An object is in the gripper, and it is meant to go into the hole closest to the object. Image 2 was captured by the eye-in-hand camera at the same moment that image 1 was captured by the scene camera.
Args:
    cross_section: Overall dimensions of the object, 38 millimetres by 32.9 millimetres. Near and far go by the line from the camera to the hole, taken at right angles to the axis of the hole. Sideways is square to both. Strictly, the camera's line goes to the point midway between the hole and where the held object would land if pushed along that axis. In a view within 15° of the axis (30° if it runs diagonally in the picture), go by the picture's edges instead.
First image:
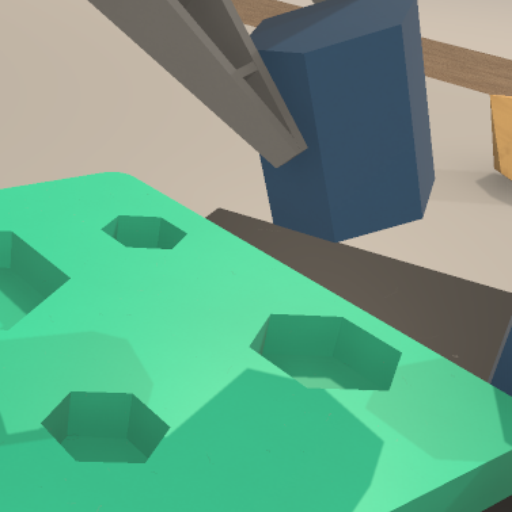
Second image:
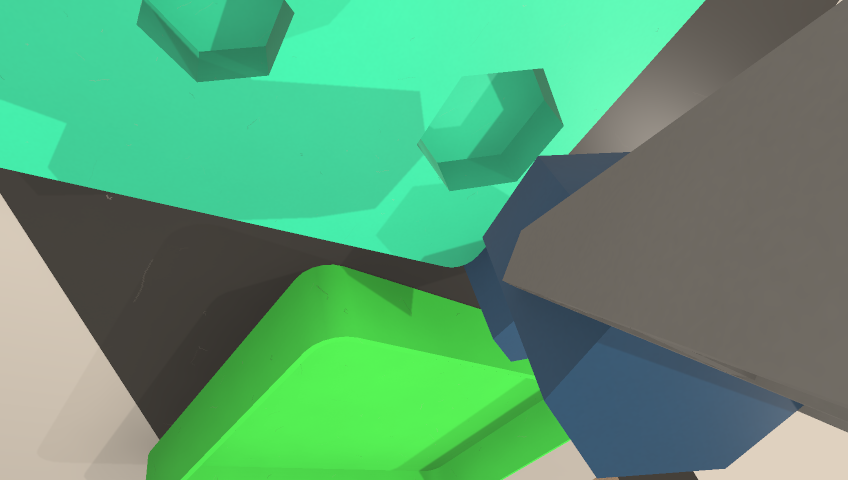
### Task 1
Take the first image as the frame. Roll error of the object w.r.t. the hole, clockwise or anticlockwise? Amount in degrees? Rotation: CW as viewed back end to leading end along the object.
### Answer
0°

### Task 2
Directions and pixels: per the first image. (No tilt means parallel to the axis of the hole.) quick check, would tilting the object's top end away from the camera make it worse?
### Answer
no

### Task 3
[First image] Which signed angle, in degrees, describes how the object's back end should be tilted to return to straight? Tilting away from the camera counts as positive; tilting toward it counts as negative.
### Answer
+8°

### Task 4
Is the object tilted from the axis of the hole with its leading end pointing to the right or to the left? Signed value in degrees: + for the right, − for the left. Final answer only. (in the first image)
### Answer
+19

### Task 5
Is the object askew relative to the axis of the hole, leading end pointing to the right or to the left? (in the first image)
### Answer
Right

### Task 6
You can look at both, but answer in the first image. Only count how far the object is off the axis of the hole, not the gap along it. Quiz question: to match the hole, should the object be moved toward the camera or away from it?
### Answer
Toward it
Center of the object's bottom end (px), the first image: (353, 201)
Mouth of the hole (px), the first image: (326, 349)
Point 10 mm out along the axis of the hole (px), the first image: (334, 315)
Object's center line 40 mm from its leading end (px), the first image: (328, 33)
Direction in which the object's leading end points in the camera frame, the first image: [0.28, 0.84, 0.47]
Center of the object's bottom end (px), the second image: (576, 232)
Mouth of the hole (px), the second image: (492, 134)
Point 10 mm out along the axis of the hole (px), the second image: (506, 159)
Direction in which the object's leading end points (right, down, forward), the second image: [-0.07, -0.50, 0.86]
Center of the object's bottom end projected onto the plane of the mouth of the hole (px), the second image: (508, 124)
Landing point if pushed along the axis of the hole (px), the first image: (319, 339)

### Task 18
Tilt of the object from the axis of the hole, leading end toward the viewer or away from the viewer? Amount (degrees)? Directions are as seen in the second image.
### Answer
Away, 21°

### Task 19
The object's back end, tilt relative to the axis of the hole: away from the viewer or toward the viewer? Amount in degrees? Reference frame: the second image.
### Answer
Toward, 21°
